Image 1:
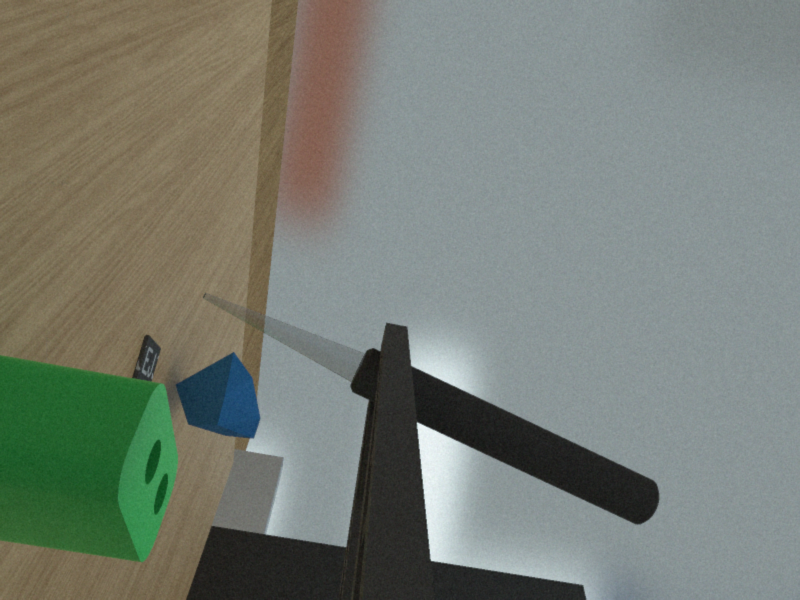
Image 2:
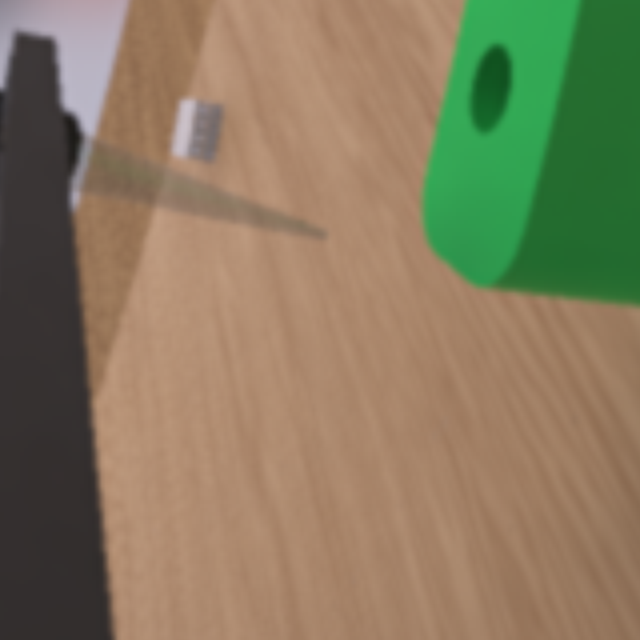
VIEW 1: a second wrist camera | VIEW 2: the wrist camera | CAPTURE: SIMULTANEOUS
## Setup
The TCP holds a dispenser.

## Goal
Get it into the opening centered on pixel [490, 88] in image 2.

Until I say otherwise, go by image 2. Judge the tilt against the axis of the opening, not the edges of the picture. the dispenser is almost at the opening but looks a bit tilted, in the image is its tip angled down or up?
its tip is angled down.

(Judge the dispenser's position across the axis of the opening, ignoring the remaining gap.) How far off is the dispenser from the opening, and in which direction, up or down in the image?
19.8 mm down

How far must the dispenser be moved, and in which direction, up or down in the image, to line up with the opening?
19.8 mm up

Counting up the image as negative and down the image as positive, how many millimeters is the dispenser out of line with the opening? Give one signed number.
+19.8 mm

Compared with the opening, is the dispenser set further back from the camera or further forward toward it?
Further back

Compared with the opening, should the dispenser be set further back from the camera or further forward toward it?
Further forward

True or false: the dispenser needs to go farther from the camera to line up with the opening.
False

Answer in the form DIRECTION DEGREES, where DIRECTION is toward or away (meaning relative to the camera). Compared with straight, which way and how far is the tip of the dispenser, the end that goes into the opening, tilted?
away 13
